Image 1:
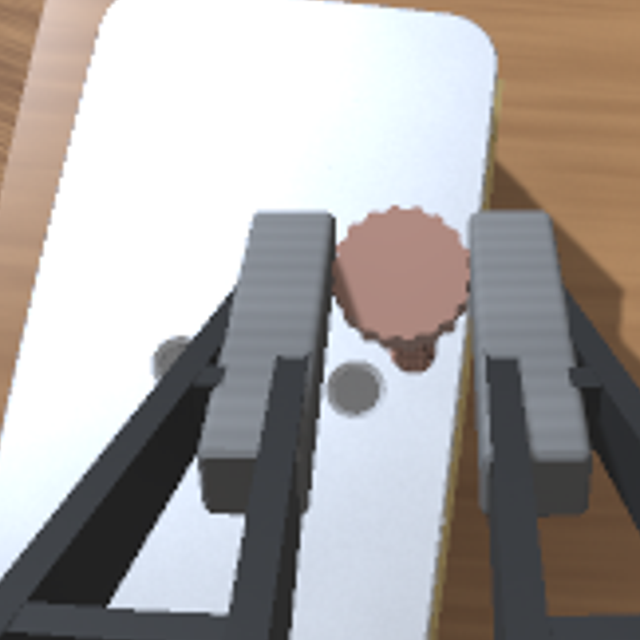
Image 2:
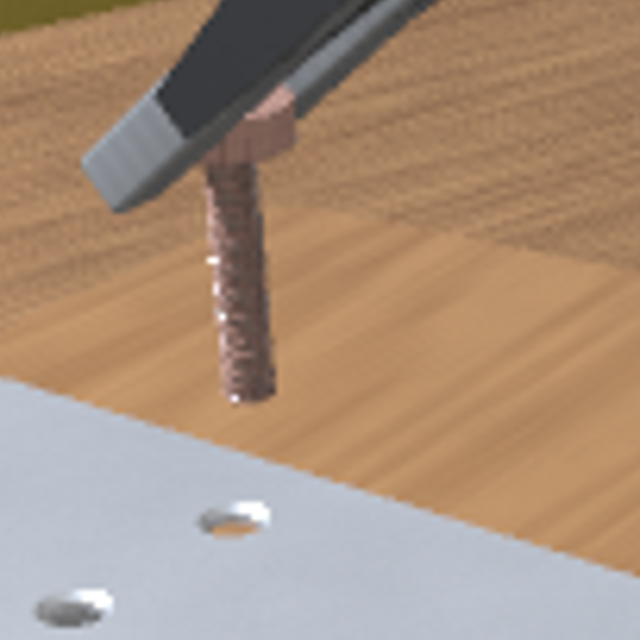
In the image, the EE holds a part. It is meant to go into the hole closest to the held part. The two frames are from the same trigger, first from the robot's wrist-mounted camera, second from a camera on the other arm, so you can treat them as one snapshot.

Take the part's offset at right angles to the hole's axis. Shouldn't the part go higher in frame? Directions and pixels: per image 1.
No
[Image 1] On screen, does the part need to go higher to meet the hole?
No
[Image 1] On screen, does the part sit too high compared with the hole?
Yes
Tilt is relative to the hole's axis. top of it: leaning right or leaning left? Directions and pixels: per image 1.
left
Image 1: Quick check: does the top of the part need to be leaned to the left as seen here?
No.
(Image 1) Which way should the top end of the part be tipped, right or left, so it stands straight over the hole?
It should be tipped right.
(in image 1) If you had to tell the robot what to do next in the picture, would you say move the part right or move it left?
I'd say move it left.
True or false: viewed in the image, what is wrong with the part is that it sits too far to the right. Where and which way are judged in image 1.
True
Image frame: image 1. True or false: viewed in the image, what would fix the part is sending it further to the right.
False
